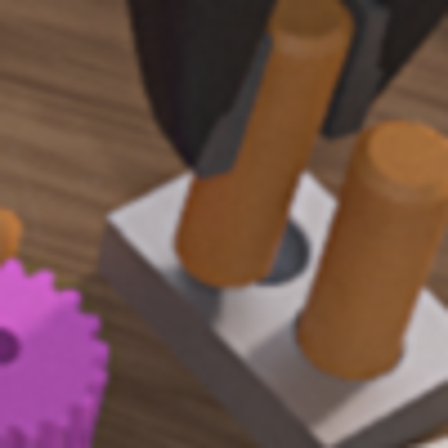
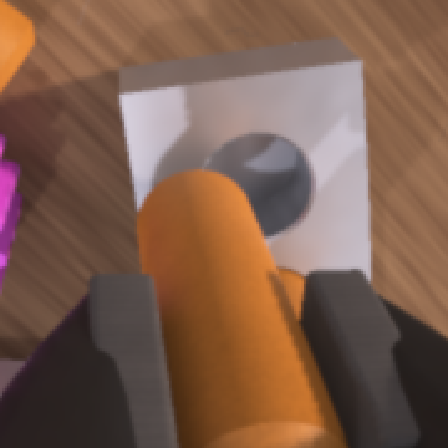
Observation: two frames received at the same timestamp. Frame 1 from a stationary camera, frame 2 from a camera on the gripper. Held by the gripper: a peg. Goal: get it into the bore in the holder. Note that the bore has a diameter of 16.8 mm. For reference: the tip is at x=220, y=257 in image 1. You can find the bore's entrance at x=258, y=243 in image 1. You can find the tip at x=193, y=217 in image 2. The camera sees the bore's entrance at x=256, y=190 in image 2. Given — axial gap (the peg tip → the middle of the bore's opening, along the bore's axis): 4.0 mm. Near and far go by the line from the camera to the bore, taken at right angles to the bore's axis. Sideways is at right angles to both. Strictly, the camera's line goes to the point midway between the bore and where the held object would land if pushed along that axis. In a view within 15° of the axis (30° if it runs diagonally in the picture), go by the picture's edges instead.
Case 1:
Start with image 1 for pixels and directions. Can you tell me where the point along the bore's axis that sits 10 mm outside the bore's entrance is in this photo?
x=269, y=205
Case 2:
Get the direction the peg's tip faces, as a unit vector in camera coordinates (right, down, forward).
[-0.04, 0.71, 0.71]
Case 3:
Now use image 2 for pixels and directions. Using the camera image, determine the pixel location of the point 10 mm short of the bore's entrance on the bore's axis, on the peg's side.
x=266, y=219
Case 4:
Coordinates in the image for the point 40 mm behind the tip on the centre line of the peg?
x=237, y=385
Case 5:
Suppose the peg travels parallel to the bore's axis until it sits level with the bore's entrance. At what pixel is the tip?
x=191, y=205
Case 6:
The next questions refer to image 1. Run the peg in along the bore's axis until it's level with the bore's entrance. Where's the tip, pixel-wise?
x=216, y=272
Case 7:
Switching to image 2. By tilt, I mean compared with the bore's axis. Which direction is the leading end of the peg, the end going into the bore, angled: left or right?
left
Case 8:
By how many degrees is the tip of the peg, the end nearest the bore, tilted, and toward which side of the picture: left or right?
2° to the left
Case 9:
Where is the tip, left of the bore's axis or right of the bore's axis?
left
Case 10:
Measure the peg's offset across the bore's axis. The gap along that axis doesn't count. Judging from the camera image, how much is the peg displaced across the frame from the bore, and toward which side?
9.9 mm toward the left
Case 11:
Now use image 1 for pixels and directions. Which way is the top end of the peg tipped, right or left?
It's tipped right.
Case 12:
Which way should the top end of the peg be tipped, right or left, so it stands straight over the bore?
It should be tipped left.
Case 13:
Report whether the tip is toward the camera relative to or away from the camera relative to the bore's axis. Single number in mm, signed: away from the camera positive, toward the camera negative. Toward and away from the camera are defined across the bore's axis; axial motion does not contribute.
-8.4
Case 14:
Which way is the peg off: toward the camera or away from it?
Toward the camera, 8.4 mm.
